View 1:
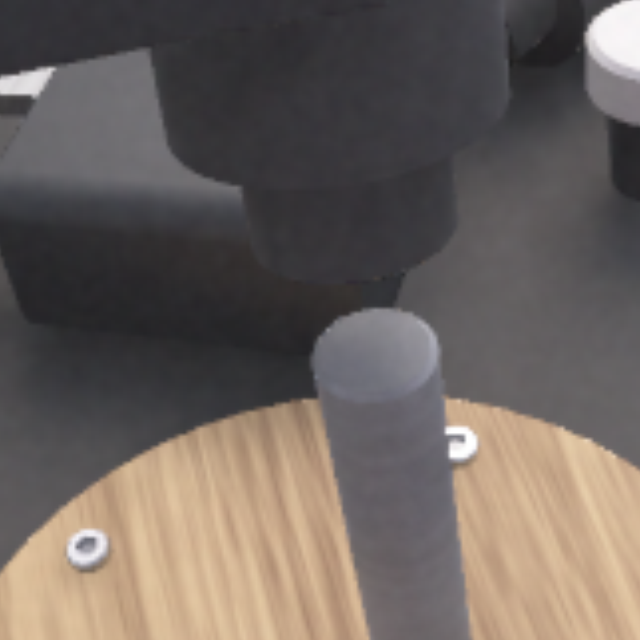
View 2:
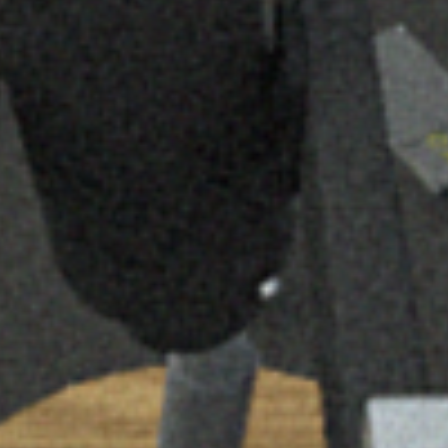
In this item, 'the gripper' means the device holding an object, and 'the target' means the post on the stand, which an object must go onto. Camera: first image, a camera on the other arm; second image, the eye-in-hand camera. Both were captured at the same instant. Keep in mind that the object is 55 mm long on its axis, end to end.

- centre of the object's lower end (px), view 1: [354, 231]
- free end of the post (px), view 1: [374, 349]
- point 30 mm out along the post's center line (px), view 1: [332, 47]
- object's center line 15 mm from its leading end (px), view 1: [330, 52]
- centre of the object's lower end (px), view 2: [189, 297]
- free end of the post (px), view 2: [214, 354]
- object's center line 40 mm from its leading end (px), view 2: [127, 20]
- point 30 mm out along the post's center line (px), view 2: [245, 167]
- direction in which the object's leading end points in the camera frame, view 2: [0.17, 0.75, 0.64]
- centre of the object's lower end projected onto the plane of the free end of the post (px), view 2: [181, 352]
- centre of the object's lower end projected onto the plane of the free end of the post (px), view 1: [367, 316]
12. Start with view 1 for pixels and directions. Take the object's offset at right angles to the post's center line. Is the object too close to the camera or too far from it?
Too far
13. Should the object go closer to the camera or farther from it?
Closer
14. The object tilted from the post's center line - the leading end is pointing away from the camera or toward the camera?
toward
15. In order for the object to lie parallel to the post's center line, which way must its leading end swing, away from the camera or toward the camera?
away
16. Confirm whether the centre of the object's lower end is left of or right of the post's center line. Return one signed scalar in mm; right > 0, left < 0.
0
